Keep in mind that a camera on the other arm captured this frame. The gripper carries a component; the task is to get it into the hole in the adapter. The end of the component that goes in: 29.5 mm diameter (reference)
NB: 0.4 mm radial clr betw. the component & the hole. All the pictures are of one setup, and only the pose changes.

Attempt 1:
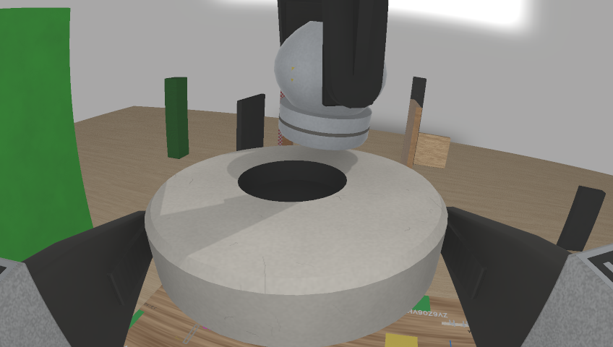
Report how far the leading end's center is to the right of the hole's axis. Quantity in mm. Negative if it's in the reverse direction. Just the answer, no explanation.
9
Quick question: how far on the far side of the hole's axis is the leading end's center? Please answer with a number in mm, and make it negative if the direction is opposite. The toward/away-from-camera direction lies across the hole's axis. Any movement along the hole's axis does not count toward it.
20
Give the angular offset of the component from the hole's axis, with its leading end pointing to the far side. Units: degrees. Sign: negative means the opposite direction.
7
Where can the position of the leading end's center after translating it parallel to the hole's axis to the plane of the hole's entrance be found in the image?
[322, 155]
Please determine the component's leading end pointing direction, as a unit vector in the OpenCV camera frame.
[-0.10, 0.88, 0.46]

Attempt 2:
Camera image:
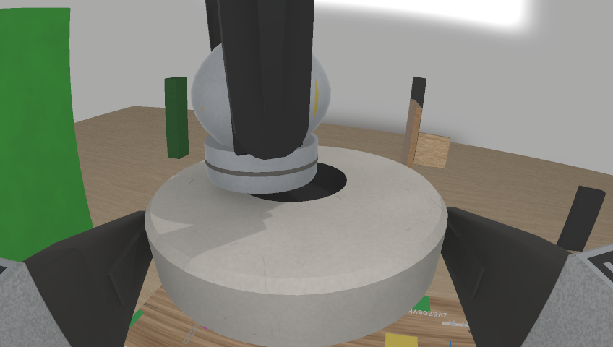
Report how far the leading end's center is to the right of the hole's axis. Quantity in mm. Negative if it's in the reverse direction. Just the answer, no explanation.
-8
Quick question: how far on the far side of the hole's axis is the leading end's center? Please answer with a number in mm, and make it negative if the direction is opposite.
-2
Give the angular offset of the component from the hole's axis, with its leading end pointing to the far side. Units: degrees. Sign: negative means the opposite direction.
-1
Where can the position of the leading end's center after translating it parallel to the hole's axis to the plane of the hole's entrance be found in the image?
[262, 181]
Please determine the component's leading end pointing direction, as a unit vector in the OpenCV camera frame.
[-0.03, 0.94, 0.34]

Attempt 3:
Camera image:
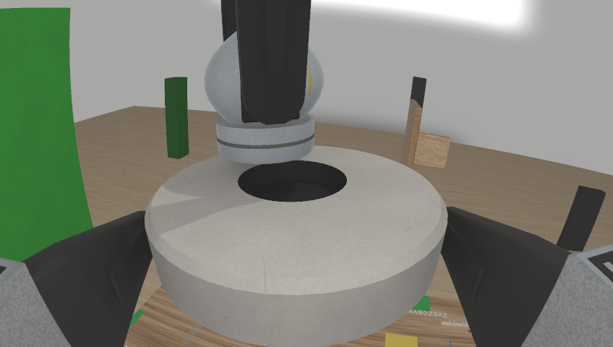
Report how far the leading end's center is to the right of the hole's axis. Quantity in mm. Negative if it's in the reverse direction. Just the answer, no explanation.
-7
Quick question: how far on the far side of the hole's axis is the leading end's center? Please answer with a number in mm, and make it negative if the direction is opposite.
12
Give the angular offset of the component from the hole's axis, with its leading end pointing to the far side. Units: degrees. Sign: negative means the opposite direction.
0
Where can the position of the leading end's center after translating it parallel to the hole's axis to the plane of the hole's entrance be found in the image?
[266, 164]
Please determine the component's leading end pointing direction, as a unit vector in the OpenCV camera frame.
[0.00, 0.93, 0.36]

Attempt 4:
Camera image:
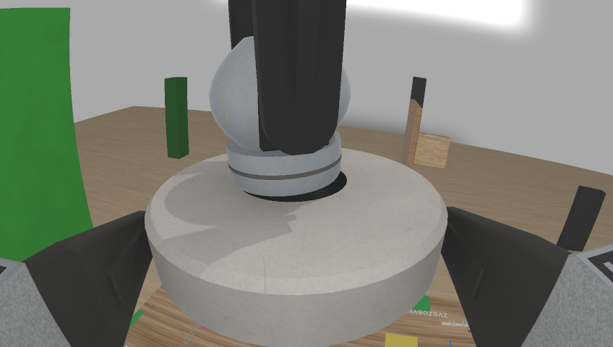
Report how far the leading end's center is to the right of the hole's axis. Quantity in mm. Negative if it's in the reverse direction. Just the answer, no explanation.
-2
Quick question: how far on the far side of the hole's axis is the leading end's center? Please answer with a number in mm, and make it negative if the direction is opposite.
-2
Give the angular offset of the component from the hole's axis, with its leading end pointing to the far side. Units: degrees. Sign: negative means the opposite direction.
1
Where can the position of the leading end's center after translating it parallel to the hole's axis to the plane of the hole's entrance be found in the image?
[286, 181]
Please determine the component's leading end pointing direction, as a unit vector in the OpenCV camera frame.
[0.05, 0.92, 0.38]

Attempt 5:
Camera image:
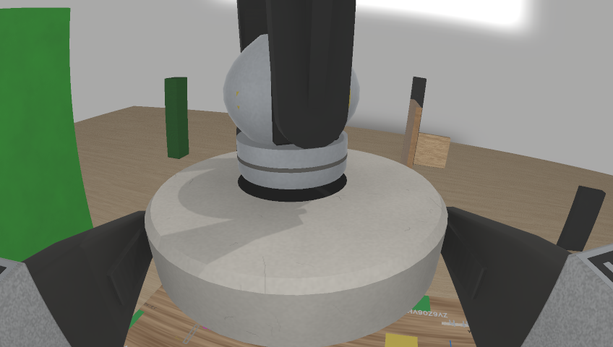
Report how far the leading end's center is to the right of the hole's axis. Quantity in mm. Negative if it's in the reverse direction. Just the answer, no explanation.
0
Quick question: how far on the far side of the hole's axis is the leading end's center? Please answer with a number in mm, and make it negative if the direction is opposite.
0
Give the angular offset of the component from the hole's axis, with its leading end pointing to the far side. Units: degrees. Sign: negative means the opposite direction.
0
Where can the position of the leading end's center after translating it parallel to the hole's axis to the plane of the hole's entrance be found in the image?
[292, 177]
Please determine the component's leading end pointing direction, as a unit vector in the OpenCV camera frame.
[0.00, 0.93, 0.36]

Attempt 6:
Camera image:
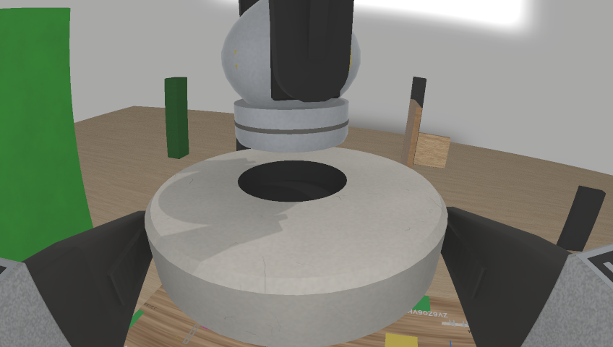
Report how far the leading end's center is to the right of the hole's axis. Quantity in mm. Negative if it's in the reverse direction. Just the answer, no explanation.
0
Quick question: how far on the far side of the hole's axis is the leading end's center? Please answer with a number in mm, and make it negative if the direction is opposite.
0
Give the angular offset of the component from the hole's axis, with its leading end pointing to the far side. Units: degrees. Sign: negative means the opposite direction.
0
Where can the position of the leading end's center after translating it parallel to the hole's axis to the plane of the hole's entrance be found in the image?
[292, 177]
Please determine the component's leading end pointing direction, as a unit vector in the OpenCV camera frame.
[0.00, 0.93, 0.36]

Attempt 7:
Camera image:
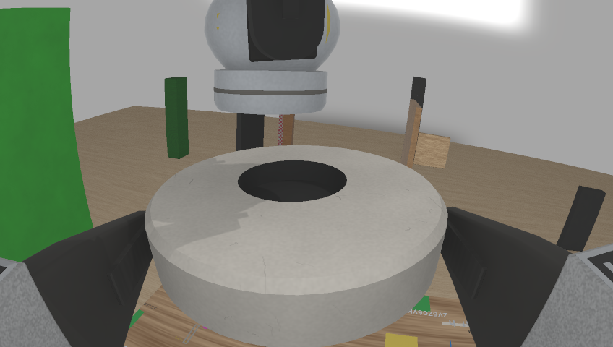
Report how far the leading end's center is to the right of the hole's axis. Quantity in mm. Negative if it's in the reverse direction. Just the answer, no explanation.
-6
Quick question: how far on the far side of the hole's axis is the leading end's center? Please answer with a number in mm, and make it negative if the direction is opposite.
2
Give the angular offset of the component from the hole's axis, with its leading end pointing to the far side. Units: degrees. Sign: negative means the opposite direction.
-1
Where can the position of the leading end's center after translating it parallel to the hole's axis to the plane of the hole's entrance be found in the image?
[272, 175]
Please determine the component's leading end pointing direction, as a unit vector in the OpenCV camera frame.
[-0.04, 0.94, 0.34]

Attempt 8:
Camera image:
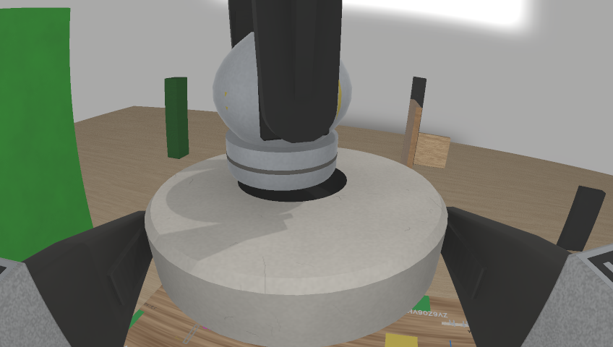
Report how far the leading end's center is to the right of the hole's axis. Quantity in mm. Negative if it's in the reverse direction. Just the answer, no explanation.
-3
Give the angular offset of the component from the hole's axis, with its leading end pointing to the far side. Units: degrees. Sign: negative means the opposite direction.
4
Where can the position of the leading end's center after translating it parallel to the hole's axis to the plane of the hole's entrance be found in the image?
[282, 177]
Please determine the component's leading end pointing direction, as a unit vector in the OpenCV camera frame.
[-0.03, 0.91, 0.42]
